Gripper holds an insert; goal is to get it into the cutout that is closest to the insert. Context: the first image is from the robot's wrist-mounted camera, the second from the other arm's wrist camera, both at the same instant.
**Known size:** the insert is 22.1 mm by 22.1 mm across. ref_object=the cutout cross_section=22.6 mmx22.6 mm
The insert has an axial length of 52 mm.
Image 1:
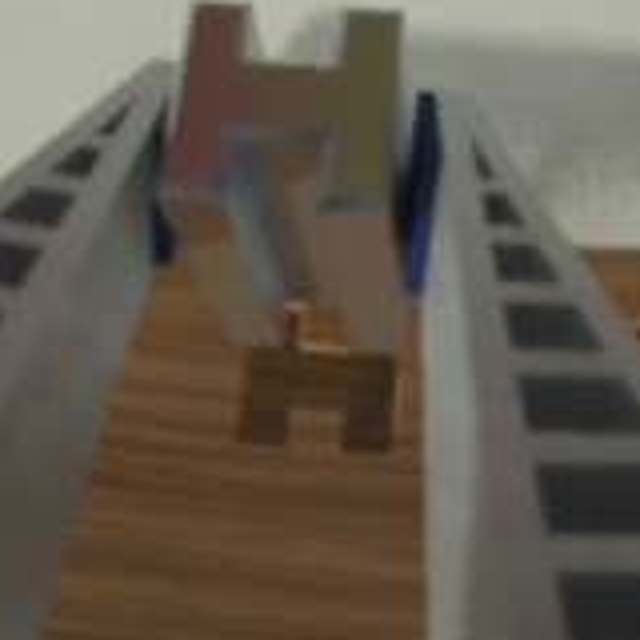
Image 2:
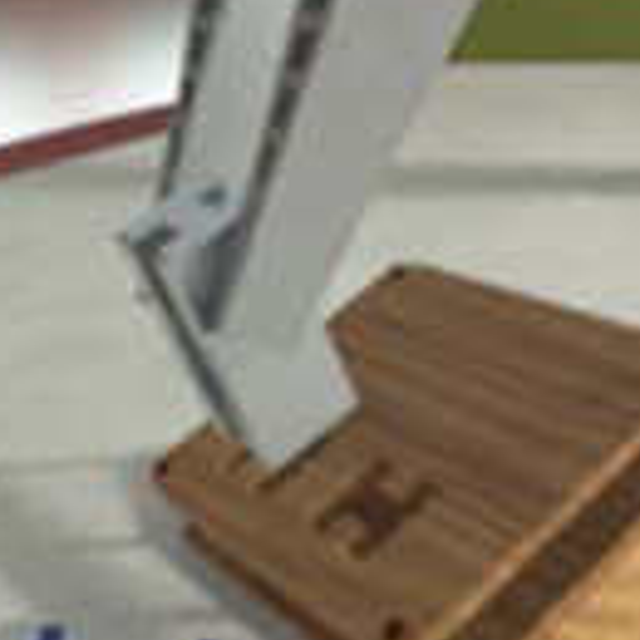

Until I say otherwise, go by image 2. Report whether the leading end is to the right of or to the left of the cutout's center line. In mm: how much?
Left, 5.7 mm
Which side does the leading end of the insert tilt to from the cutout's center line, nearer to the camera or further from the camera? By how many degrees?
Further, 4 degrees
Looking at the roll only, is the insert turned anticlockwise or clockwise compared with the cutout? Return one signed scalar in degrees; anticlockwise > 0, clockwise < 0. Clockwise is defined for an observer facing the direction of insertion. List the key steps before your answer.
Across its leading end, its midline runs from (249, 450) to (324, 390)
Matched to the cutout, that would run from (249, 450) to (324, 390)
So it's rolled about 0°
So: 0
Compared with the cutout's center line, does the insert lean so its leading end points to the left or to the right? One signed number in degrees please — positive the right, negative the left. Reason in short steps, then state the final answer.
Leading end at (287, 420)
50 mm back along its center line: (189, 222)
If it were straight, that would be at (171, 223)
The difference has a component of 16.6 px to the right
At about 5.36 px/mm, that's 16.6 / 5.36 = 3.1 mm
Its tail end leans asin(3.1 / 50) = 4° that way, so its leading end points to the left
So: -4
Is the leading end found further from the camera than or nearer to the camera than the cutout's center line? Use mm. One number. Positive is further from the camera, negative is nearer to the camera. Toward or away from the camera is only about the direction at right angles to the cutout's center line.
-1.9
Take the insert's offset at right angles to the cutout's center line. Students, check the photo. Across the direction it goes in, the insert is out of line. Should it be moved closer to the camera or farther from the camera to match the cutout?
Farther
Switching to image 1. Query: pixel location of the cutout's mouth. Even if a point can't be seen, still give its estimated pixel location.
(322, 377)
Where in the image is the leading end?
(326, 274)
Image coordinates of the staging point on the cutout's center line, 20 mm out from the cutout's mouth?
(322, 338)
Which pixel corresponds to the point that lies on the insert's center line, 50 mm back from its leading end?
(284, 105)
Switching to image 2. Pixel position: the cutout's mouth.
(368, 505)
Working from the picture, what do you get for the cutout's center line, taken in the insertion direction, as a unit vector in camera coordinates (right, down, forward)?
[0.45, 0.79, 0.41]
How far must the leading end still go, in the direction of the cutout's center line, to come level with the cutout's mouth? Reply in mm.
29.9 mm
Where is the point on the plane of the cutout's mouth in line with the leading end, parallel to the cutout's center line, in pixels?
(348, 523)
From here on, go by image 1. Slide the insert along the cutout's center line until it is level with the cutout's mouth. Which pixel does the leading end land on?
(325, 341)
